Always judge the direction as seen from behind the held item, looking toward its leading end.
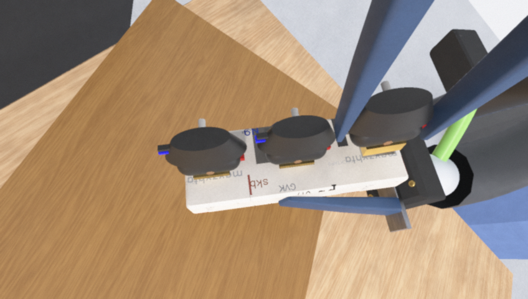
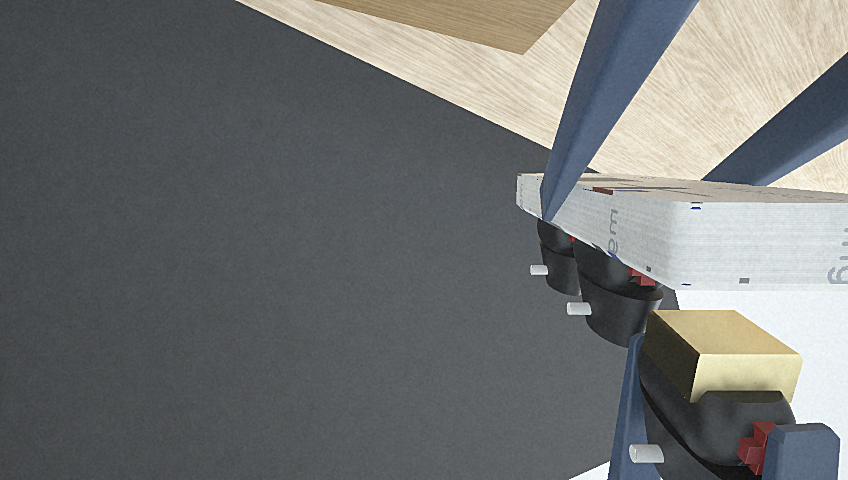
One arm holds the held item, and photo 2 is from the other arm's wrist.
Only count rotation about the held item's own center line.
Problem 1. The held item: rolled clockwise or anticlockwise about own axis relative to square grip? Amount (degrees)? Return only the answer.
6° anticlockwise
